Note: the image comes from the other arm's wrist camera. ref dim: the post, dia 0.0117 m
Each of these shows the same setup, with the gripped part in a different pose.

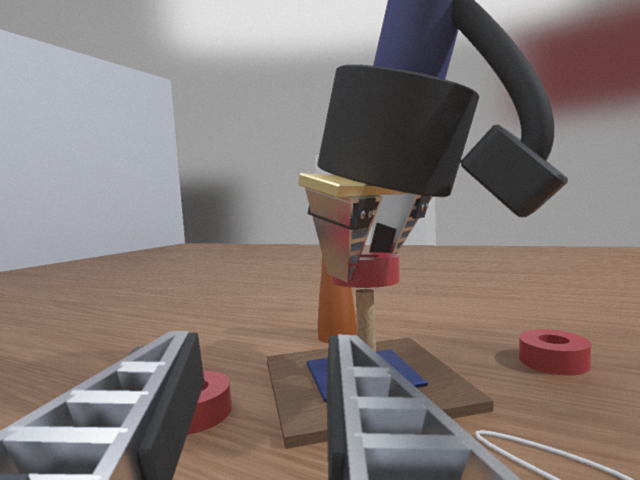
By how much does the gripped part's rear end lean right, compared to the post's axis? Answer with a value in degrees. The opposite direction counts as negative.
+1

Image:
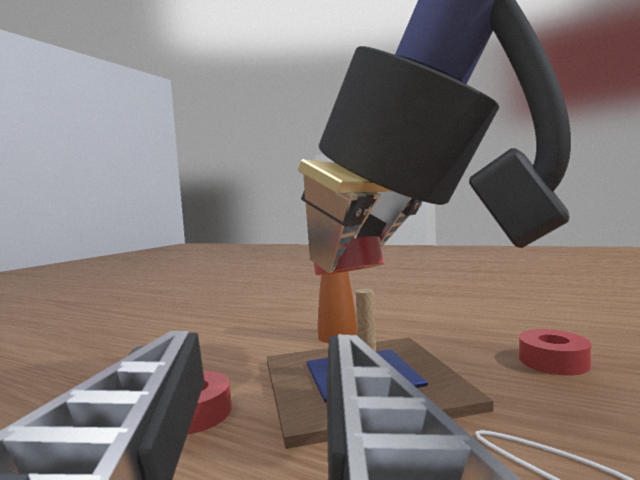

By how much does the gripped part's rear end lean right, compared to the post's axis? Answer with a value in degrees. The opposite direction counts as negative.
-7

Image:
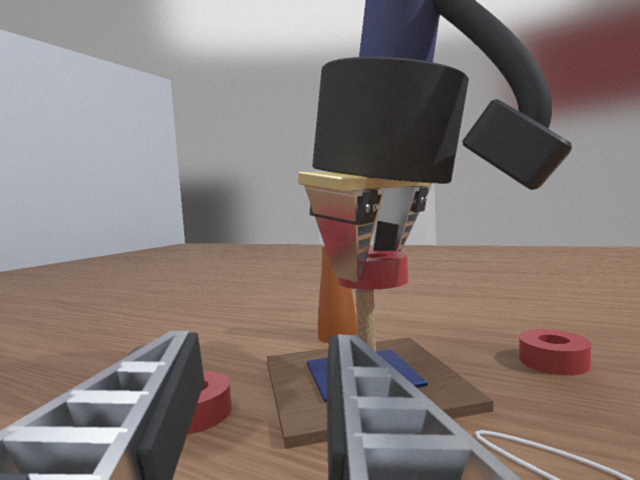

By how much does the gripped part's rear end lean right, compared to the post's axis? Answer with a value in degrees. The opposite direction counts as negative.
0

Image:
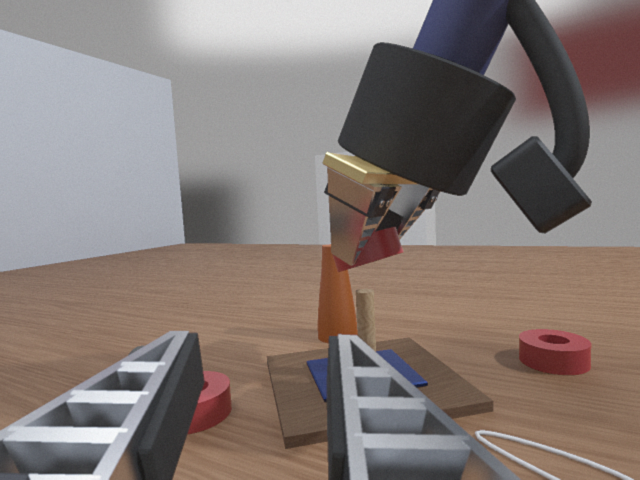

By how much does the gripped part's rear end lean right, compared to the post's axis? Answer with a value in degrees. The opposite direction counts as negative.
-15

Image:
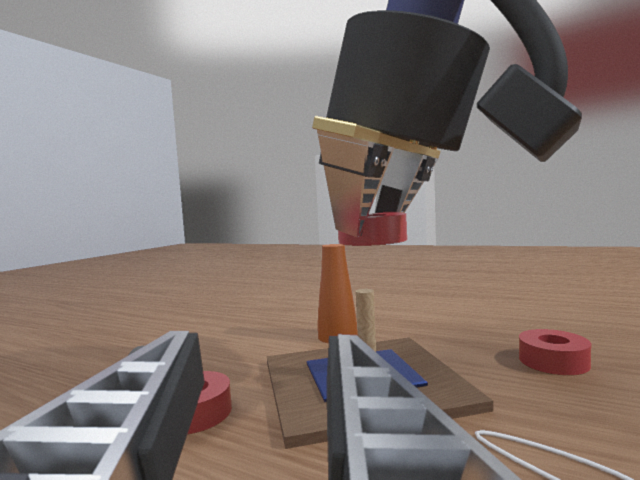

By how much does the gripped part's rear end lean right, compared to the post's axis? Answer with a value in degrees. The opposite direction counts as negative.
-1

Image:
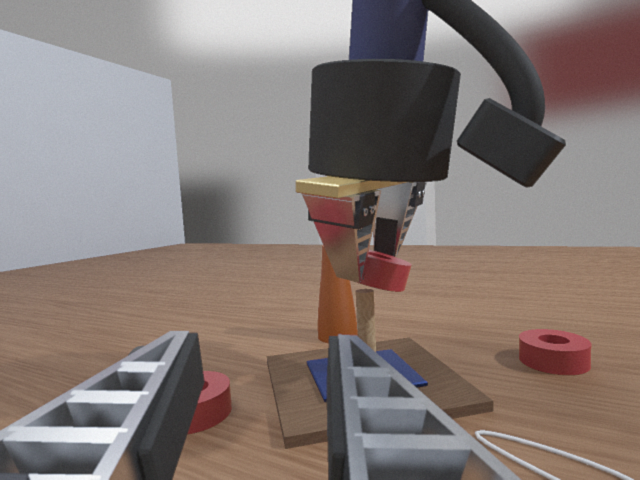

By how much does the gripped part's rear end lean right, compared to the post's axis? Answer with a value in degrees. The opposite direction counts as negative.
+17

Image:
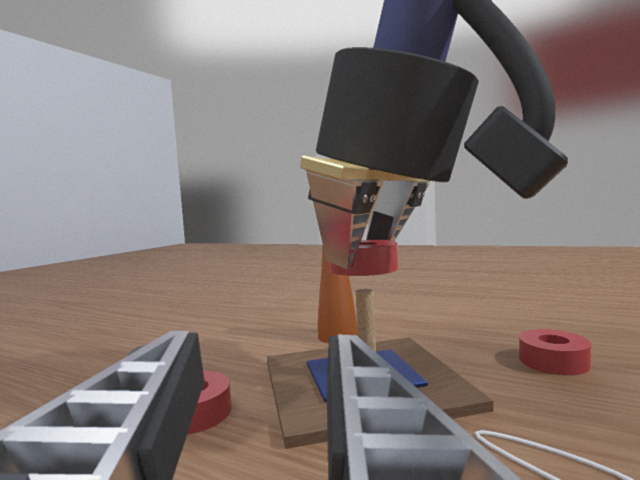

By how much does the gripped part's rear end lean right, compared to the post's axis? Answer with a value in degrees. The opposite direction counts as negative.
0

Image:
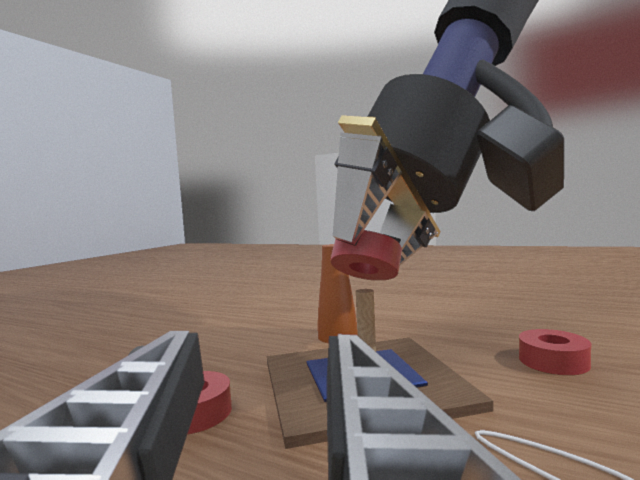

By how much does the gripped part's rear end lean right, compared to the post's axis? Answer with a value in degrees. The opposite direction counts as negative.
+12
